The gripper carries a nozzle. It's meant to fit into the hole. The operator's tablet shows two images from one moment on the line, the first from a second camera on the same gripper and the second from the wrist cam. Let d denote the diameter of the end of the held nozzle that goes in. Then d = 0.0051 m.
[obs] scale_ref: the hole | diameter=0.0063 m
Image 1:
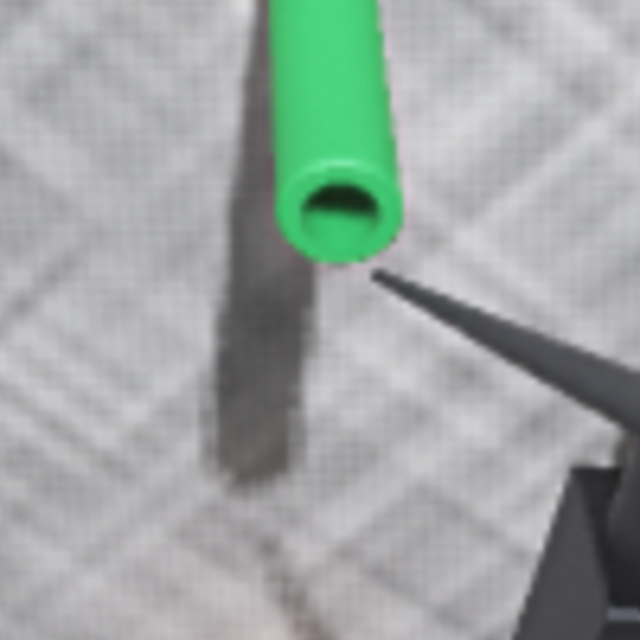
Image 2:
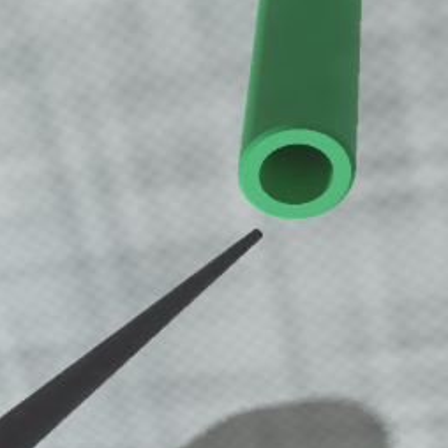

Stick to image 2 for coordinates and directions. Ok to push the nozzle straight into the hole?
Not yet. Swing the nozzle's tail end 31° to the right and 4° toward the viewer, pivoting on its tip. Shift the nozzle 2.7 mm to the right. Then guide it straight in.
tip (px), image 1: (377, 275)
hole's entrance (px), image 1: (340, 215)
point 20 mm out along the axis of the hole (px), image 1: (354, 373)
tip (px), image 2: (257, 233)
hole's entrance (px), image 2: (295, 174)
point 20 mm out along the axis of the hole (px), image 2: (285, 298)
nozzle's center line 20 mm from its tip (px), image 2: (114, 352)
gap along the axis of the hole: 10.2 mm
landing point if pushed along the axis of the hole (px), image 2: (263, 174)
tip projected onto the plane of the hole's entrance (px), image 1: (369, 199)
